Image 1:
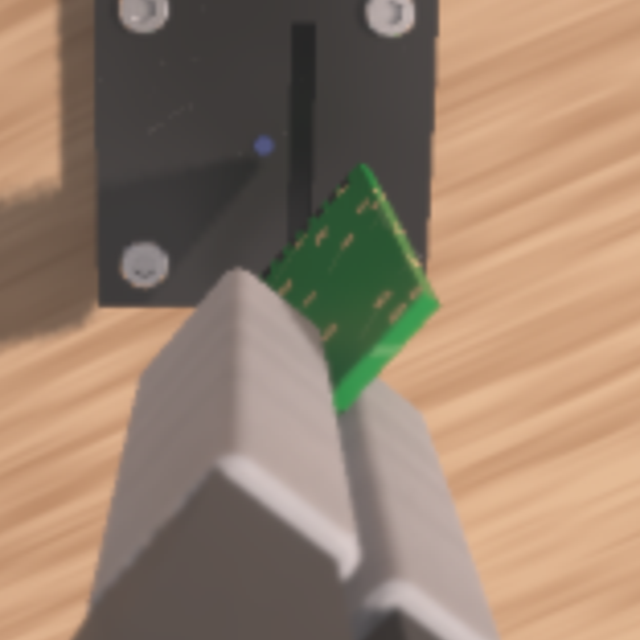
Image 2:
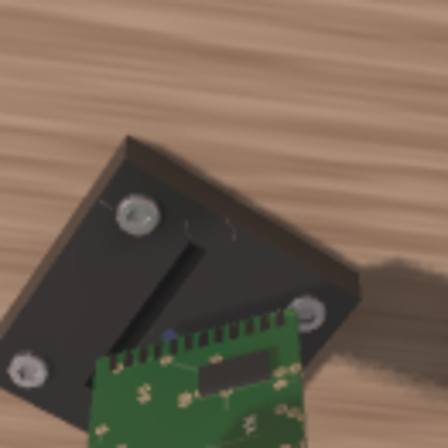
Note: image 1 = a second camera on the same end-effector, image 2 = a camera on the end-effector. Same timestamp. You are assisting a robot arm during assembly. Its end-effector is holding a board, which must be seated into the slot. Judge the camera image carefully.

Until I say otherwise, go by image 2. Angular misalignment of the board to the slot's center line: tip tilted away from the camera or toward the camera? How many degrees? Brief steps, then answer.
Tip at (196, 337)
20 mm back along its center line: (194, 427)
If it were straight, that would be at (194, 427)
The difference has a component of 0.0 px away from the camera
At about 6.93 px/mm, that's 0.0 / 6.93 = 0.0 mm
Its back end leans asin(0.0 / 20) = 0° that way
So: 0°

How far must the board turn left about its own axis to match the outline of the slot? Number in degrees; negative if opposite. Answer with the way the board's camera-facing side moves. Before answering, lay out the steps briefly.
Across its tip, its midline runs from (98, 363) to (296, 311)
Matched to the slot, that would run from (141, 408) to (255, 261)
So it's rolled about 39° right
So: +39

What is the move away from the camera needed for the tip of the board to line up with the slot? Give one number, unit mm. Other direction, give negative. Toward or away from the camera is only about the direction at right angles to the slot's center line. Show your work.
Tip at (196, 337), slot at (143, 320)
Gap along the axis ≈ 15.5 mm
Pushed straight in, it lands at (198, 277)
Its miss has a component of 46.0 px toward the camera
Scale that way ≈ 6.35 px/mm
Offset = 46.0 / 6.35 = 7.2 mm
So: +7.2

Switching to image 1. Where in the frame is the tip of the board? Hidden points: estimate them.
(280, 262)

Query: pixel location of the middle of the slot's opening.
(301, 145)

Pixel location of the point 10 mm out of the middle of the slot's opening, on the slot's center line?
(305, 159)

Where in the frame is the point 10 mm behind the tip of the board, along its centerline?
(283, 287)

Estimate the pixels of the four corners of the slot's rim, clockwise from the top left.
(291, 22), (316, 23), (310, 264), (286, 264)

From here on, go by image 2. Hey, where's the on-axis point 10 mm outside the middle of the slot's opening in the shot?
(140, 359)

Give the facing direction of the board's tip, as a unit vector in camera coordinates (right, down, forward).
[0.00, -0.62, 0.78]

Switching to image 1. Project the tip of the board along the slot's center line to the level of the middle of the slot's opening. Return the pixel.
(277, 230)
